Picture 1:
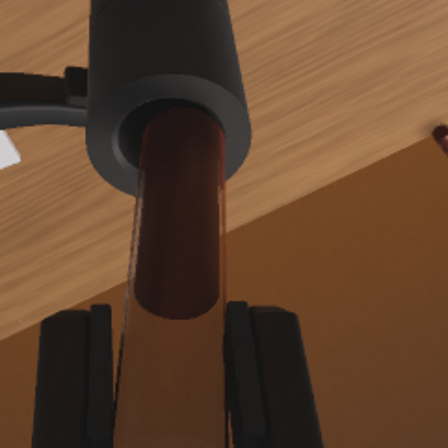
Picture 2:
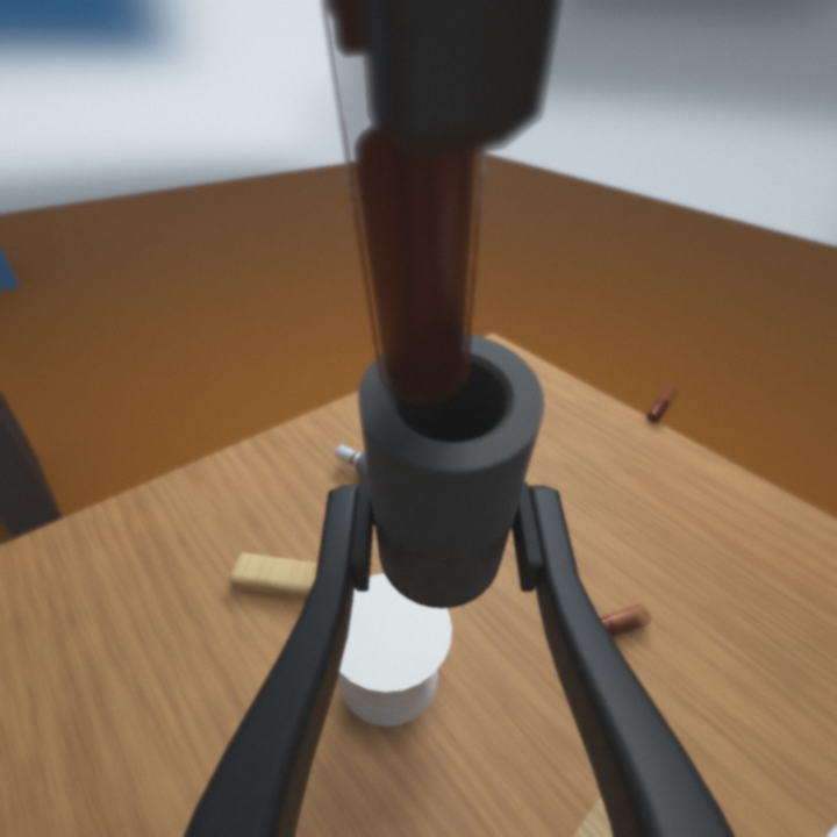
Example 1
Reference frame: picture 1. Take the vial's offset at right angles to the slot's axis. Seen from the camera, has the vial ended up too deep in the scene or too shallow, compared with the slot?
Too shallow
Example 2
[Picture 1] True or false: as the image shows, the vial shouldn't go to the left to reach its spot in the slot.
False
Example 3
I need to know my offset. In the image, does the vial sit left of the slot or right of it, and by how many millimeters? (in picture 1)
Right of it, 2.2 mm
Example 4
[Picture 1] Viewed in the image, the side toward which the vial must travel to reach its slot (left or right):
Left
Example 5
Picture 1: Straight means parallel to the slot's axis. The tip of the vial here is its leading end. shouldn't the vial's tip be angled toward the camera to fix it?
yes
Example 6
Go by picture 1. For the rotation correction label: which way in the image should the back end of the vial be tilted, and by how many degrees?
Right, 5°
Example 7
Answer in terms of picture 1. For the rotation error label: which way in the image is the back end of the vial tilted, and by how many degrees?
Left, 5°
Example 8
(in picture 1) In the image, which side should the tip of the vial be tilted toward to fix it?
Left
